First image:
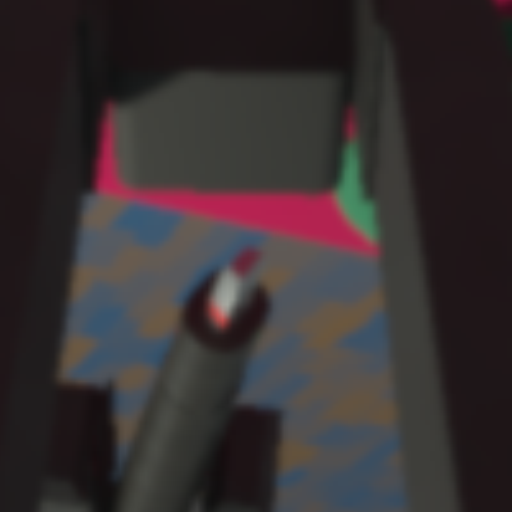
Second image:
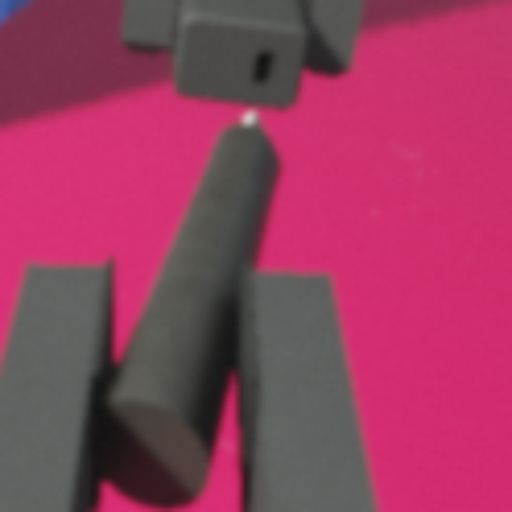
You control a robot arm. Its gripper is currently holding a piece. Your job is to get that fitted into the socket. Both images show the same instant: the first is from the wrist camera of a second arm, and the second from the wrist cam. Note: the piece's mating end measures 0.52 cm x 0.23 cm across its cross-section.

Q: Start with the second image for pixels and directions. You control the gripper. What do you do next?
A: Tilt the piece's back end 10° right and 3° farther from the camera, pivoting on its tip. Turn it 35° clockwise, as seen from its back end. Move the piece 1.5 mm right and 0.5 mm farther from the camera. Then push it straight in.
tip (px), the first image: x=244, y=261
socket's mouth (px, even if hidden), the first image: x=268, y=133
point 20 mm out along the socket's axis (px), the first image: x=262, y=262
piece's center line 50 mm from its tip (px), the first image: x=159, y=484
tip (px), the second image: x=258, y=127
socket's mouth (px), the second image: x=263, y=68
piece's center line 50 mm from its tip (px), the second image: x=183, y=351
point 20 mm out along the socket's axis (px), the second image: x=270, y=130
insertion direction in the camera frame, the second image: [0.01, -0.54, 0.84]
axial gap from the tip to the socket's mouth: 19.7 mm
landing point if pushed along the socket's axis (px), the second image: x=252, y=66
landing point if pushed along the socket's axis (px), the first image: x=249, y=133
